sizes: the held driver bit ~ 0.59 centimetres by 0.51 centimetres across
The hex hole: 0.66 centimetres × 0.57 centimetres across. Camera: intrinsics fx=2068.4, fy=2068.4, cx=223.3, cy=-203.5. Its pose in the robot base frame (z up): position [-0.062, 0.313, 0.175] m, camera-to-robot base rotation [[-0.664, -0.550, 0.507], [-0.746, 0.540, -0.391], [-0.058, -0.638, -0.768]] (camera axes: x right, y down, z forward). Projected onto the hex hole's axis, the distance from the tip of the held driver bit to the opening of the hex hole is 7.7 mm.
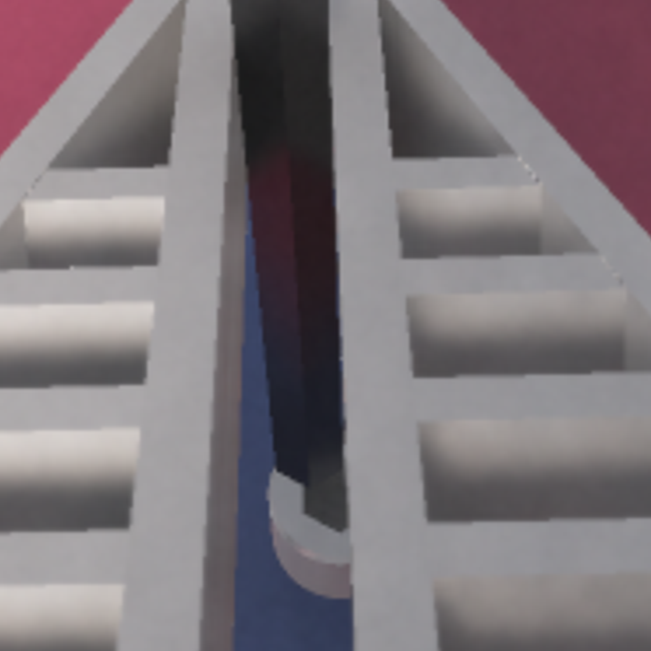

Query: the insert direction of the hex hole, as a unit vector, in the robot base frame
[0.00, 0.00, -1.00]
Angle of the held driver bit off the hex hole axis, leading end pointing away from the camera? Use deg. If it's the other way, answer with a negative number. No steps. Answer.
0
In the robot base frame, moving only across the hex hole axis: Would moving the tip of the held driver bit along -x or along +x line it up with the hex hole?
-x
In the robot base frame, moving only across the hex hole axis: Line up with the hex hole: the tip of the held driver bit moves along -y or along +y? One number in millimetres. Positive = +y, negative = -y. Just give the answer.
-1.5
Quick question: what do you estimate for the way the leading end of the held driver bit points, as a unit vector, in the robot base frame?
[0.00, 0.00, -1.00]
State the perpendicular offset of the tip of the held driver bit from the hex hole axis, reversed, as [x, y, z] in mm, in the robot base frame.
[-1.5, -1.5, 0.0]
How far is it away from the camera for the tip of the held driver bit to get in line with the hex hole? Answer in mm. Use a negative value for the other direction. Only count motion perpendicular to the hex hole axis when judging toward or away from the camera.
-0.2
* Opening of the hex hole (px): (338, 492)
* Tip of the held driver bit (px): (309, 453)
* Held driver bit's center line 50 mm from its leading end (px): (287, 117)
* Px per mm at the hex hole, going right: 12.6
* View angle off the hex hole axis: 21°
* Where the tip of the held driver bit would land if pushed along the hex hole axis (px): (311, 491)
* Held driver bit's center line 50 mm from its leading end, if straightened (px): (286, 113)
